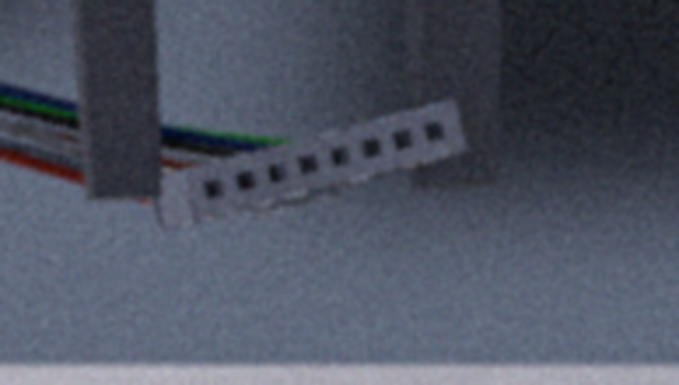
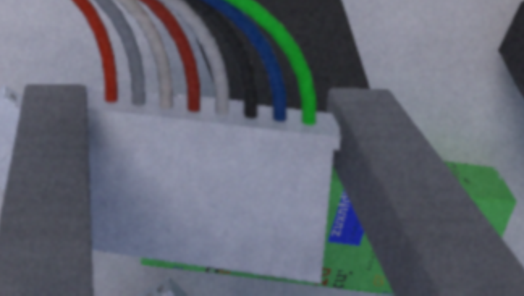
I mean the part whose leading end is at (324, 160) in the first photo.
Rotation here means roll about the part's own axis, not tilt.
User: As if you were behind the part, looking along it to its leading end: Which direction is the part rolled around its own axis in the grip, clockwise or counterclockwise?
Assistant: Clockwise

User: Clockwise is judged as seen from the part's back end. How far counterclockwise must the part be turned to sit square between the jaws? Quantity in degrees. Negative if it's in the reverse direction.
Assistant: 12.4

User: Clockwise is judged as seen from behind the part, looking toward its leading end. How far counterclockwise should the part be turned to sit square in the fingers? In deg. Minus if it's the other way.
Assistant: 12.4
